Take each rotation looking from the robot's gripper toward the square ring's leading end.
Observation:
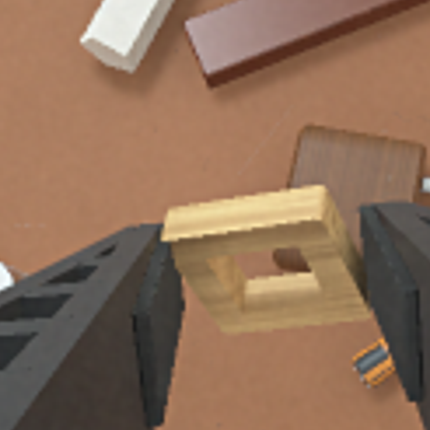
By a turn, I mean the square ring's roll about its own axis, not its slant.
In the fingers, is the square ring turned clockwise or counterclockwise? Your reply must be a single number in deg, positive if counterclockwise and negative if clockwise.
+17.7
